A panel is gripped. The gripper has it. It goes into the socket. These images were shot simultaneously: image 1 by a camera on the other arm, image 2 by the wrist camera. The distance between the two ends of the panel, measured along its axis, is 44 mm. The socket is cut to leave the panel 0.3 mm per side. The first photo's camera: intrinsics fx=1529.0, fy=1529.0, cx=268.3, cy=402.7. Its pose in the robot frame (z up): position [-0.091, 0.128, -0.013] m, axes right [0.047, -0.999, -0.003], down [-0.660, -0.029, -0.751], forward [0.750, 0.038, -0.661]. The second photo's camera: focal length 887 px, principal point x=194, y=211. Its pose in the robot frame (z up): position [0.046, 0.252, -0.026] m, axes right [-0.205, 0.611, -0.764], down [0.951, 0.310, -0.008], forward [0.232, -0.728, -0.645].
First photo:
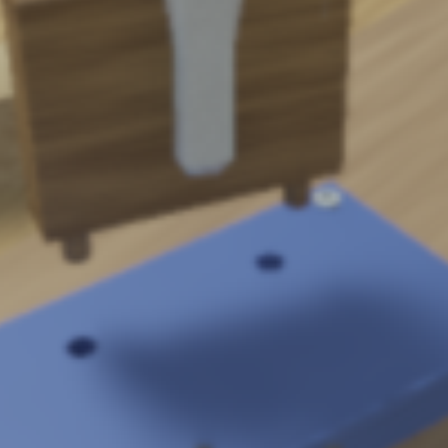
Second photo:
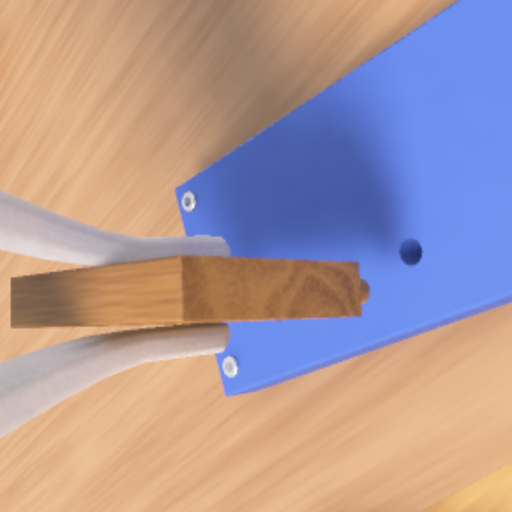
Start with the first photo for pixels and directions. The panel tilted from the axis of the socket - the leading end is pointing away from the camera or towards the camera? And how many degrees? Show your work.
If it were straight, the panel would be seen about 55° from end-on
It's seen about 52° from end-on
Its rear end leans 55 - 52 = 3° towards the camera, so its leading end points away from the camera
Answer: 3° away
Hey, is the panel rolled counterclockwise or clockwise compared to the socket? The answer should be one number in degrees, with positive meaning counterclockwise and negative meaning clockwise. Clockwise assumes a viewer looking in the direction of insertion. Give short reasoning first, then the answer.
Across its leading end, its midline runs from x=63, y=260 to x=309, y=200
Matched to the socket, that would run from x=77, y=280 to x=292, y=183
So it's rolled about 15° clockwise
Answer: -15
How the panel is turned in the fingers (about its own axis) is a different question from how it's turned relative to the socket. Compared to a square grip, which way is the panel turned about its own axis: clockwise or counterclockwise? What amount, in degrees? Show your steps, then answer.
Across its leading end, its midline runs from x=63, y=260 to x=309, y=200
Square in the fingers, that would run from x=59, y=251 to x=314, y=209
So it's rolled about 7° counterclockwise
Answer: 7° counterclockwise
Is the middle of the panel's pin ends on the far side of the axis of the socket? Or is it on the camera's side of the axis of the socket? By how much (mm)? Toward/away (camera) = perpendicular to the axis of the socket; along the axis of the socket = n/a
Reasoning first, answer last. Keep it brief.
The first photo: leading end at x=189, y=230, socket at x=178, y=303
The second photo: leading end at x=287, y=296, socket at x=340, y=282
Let g be the gap along the axis, d the offset away from the first photo's camera, and s the offset to the right in the first photo
s ≈ 2.1 mm
In the first photo it looks 10.8 mm out along the axis: 0.79 g + 0.61 d = 10.8
In the second photo it looks 1.8 mm across the axis (down is positive): 0.95 d - 0.3 s = 1.8
Solving: g = 11.7 mm, d = 2.6 mm
Answer: 2.6 mm to the far side
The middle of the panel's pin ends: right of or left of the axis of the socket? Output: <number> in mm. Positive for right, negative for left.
2.1
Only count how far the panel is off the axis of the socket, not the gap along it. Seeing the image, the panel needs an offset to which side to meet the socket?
The left
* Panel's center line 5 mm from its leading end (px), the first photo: x=188, y=202
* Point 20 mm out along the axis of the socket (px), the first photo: x=172, y=192
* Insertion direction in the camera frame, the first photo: [0.00, 0.75, 0.66]
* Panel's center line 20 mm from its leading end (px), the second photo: x=205, y=296
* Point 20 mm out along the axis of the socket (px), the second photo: x=264, y=287
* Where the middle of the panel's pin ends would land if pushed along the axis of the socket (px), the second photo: x=329, y=293
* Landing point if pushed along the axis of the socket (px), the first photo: x=192, y=292
